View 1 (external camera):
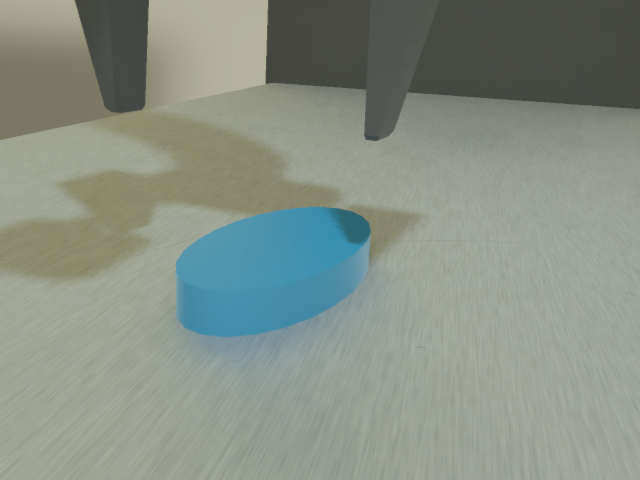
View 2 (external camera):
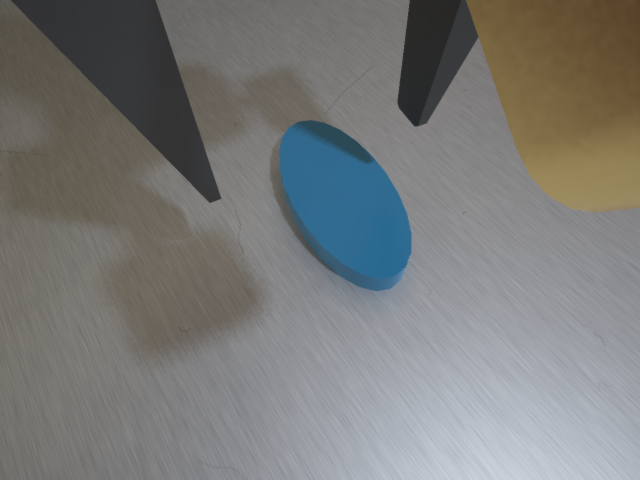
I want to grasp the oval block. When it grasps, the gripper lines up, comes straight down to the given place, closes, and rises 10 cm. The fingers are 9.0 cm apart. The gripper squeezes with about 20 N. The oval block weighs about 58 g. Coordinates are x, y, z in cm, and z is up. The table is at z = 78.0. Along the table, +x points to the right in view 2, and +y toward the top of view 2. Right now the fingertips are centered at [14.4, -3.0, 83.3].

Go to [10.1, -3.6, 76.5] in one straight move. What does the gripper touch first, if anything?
The oval block
